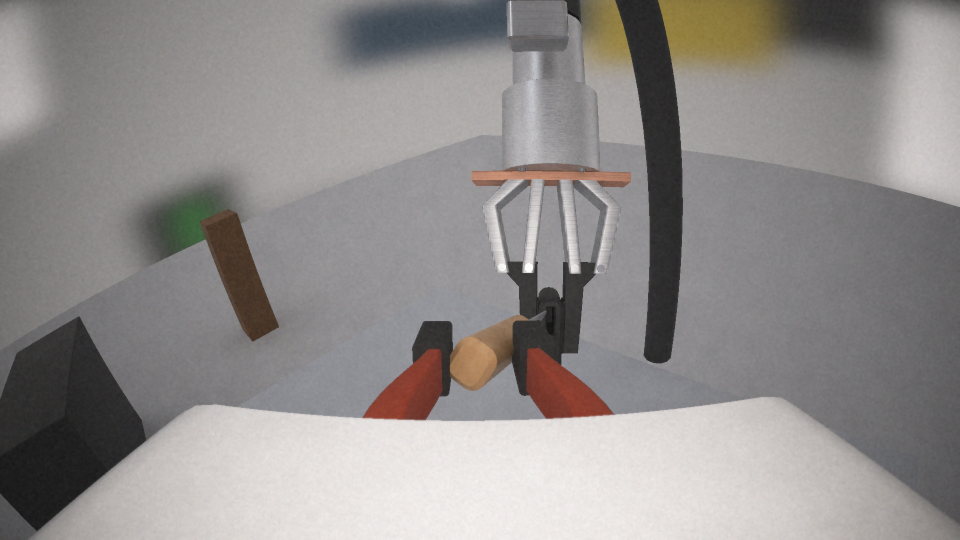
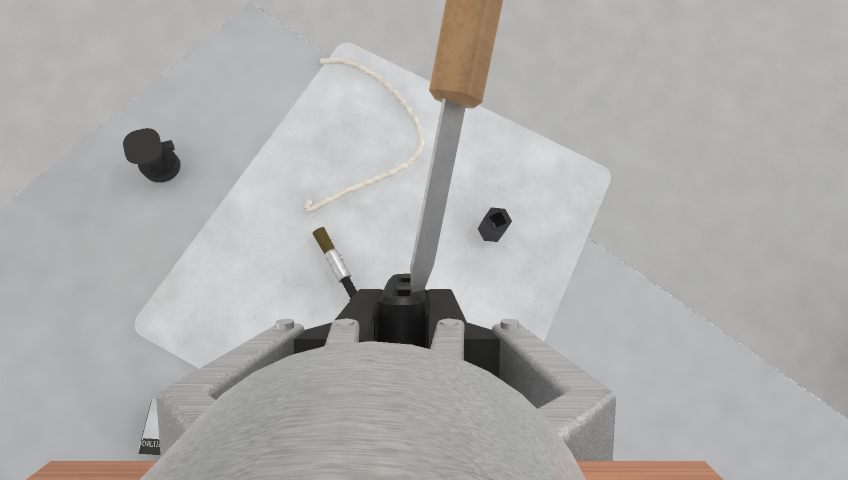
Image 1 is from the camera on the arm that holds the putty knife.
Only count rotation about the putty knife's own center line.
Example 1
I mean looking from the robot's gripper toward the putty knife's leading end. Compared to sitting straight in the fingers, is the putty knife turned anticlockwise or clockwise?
clockwise
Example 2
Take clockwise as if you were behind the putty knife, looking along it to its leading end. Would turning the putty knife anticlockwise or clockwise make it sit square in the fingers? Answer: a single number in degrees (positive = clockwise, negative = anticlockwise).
-33
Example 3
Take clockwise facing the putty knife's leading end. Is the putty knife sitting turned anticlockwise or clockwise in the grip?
anticlockwise
